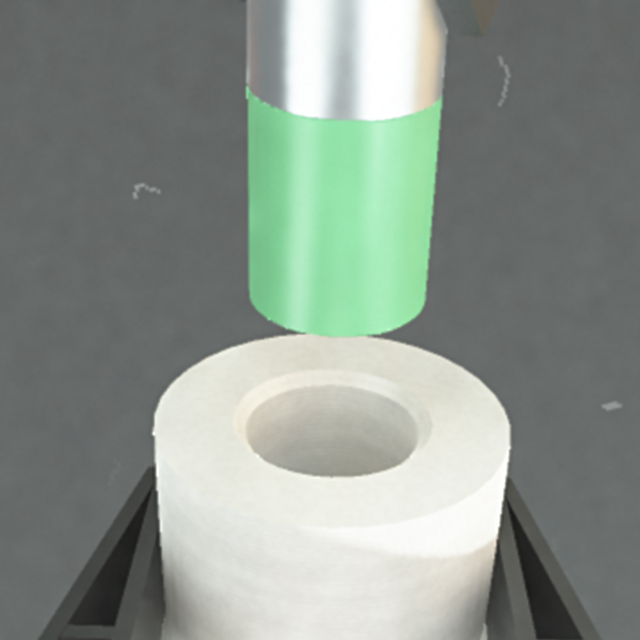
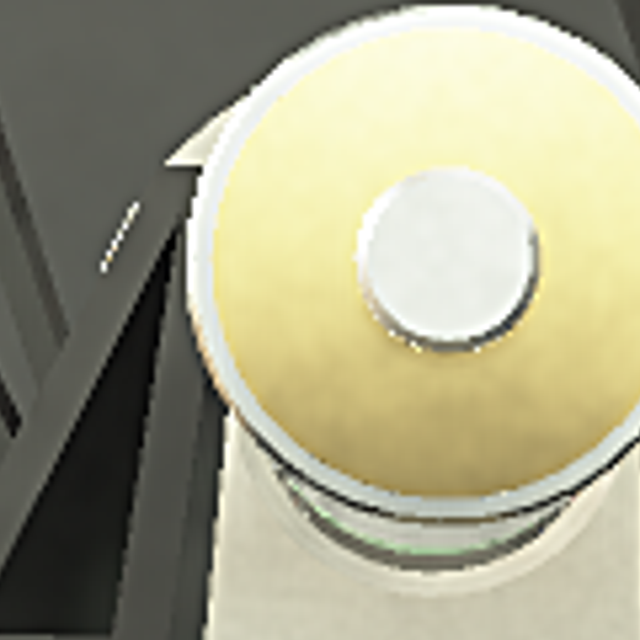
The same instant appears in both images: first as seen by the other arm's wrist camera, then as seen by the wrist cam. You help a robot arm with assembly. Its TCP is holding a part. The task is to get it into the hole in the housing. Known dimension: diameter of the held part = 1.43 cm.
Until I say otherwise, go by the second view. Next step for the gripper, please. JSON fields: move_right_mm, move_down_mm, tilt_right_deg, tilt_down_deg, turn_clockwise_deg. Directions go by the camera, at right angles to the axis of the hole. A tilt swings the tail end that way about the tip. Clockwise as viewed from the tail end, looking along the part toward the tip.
{"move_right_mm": 0.0, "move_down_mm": 0.0, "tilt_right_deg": 0, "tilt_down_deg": 0, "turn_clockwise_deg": 0}
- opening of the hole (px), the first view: (332,420)
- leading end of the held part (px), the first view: (337,297)
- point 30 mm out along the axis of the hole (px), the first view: (345,72)
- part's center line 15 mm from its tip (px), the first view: (343,115)
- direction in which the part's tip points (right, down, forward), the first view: [-0.04, 0.79, 0.61]
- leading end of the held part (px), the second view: (434,378)
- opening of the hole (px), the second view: (432,396)
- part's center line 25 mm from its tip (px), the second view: (440,331)
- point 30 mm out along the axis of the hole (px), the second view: (438,346)
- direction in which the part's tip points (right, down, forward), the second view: [0.00, 0.06, 1.00]
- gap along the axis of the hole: 11.8 mm
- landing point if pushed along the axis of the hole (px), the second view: (432,395)
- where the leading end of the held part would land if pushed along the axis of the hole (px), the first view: (332,420)
